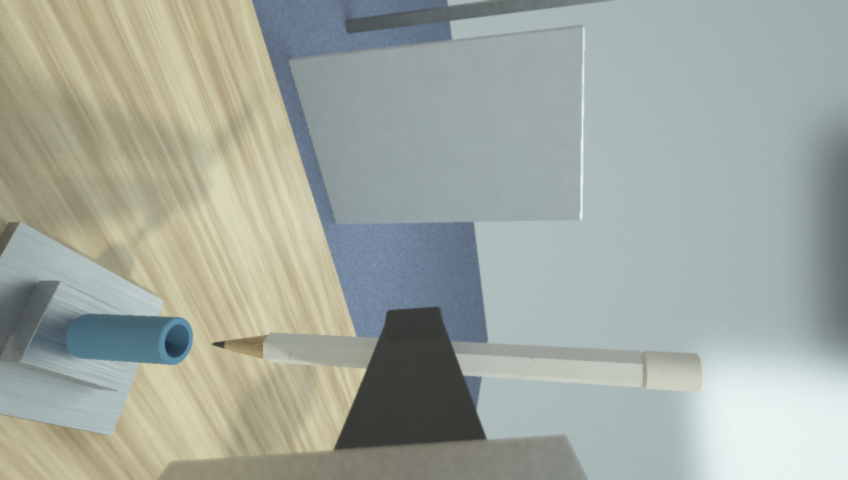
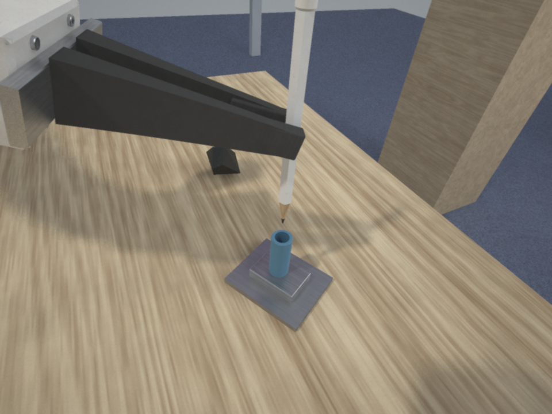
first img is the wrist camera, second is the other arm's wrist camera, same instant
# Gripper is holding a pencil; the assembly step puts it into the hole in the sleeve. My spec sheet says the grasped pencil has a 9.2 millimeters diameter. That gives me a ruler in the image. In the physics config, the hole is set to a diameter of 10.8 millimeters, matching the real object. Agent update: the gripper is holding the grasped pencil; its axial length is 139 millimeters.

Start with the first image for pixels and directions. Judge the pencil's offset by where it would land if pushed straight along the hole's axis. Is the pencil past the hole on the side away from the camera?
No
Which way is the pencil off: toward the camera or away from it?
Toward the camera, 0.7 mm.
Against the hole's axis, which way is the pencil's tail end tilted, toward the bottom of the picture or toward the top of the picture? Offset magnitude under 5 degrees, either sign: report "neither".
neither
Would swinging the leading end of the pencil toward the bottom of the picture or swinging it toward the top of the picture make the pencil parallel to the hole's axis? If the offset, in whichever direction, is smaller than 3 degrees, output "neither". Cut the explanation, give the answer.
neither
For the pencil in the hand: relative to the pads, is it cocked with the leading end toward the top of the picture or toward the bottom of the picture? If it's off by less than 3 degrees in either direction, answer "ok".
ok
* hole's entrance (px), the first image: (177, 340)
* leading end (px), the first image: (213, 343)
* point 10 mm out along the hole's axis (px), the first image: (203, 342)
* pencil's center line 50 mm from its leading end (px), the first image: (360, 352)
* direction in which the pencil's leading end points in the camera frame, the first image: [-0.96, 0.01, 0.27]
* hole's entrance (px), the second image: (282, 237)
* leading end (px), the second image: (282, 223)
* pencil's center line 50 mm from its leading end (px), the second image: (289, 161)
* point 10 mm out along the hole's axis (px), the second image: (283, 227)
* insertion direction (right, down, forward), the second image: [-0.06, 0.74, 0.67]
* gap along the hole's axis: 0.0143 m
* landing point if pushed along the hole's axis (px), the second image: (281, 237)
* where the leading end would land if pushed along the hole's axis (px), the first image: (175, 341)
